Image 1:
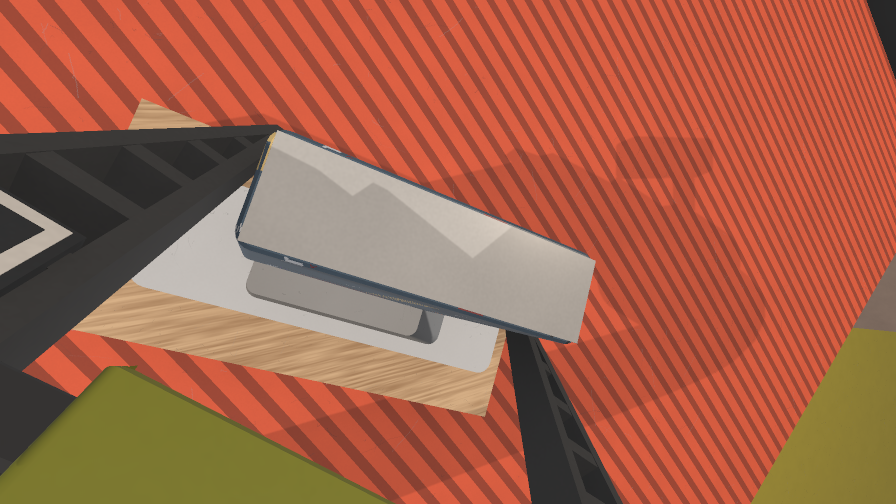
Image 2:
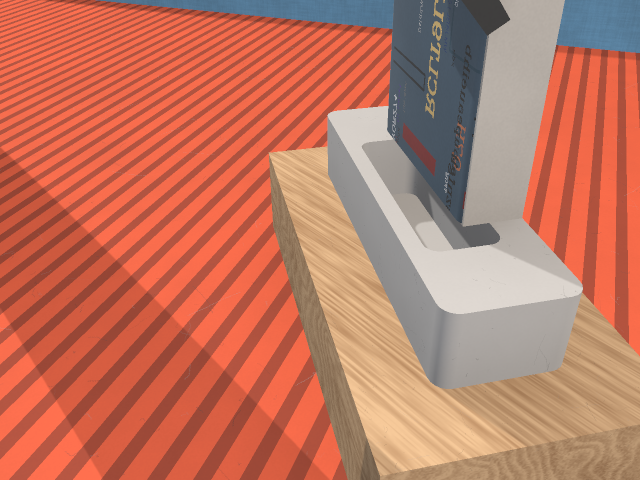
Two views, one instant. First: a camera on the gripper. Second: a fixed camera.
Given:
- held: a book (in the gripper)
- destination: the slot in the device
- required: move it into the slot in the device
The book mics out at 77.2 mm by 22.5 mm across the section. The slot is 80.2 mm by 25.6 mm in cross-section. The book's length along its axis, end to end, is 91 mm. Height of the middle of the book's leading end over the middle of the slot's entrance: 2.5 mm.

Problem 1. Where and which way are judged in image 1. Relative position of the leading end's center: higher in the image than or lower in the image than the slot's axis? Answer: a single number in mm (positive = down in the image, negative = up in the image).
-13
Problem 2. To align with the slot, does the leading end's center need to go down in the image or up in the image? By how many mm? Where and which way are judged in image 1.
Down, 13 mm
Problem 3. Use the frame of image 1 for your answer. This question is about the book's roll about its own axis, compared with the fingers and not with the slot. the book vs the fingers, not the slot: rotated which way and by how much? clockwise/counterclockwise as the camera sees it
counterclockwise, 18°
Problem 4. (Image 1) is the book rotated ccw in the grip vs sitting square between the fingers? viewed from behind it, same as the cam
yes
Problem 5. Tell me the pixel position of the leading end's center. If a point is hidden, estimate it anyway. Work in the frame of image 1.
(351, 259)
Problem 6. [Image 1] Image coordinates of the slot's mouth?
(357, 291)
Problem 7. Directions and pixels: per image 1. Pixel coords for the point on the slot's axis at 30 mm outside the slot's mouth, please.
(377, 296)
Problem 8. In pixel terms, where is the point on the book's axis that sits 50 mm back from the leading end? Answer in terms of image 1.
(388, 256)
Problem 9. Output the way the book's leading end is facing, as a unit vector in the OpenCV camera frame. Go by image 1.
[-0.42, 0.03, 0.91]
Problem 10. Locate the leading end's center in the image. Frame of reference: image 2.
(446, 168)
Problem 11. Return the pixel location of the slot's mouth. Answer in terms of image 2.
(422, 186)
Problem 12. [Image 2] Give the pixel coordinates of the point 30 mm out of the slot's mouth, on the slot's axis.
(429, 107)
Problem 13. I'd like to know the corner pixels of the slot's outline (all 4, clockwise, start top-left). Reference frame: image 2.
(358, 143), (418, 136), (505, 242), (428, 253)
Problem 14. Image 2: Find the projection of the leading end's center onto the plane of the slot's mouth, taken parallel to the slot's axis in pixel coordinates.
(445, 174)
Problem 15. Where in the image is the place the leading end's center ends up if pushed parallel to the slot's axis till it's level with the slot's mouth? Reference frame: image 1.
(350, 259)
